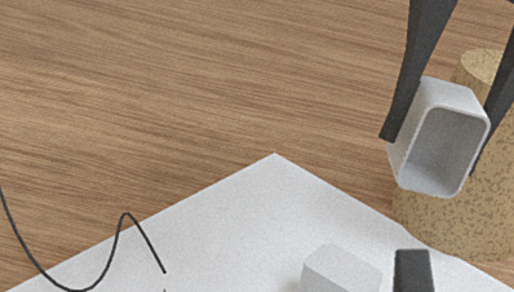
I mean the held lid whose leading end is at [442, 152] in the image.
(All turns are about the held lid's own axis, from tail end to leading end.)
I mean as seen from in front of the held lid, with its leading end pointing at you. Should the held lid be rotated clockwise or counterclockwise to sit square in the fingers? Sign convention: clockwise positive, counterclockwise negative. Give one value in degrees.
7
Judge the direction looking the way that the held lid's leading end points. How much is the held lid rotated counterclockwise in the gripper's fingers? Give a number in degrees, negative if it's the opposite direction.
-7
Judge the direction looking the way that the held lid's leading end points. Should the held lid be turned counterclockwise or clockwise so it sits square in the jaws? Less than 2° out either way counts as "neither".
counterclockwise
